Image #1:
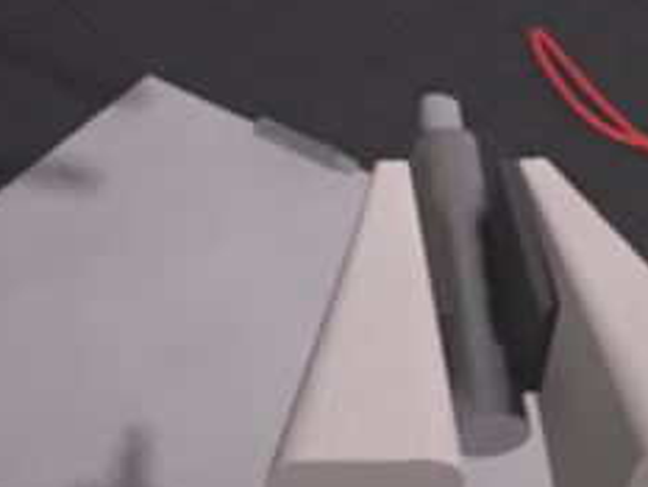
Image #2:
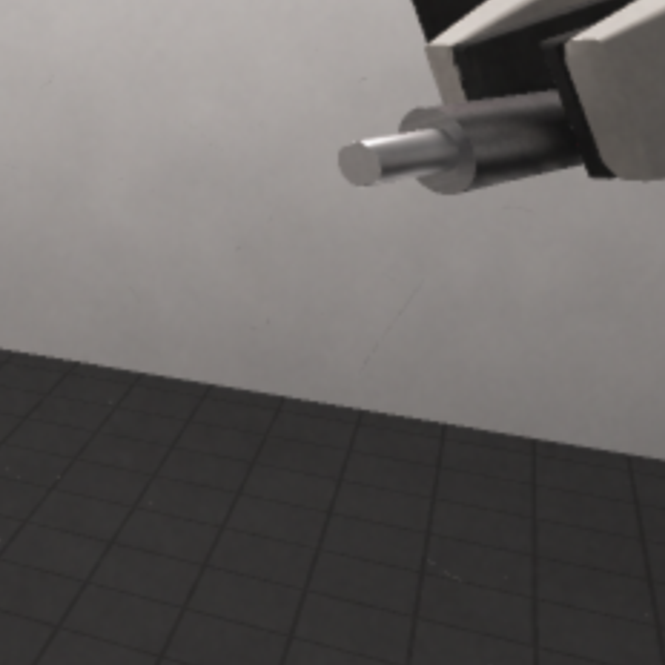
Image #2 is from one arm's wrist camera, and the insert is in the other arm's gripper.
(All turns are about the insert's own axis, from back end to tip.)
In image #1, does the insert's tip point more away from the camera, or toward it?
away
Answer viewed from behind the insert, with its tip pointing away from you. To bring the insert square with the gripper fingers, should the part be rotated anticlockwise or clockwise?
anticlockwise
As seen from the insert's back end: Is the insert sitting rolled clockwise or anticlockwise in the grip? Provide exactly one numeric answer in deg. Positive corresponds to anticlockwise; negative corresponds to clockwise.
-16
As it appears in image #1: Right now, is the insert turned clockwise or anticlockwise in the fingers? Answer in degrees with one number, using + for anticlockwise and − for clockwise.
-16
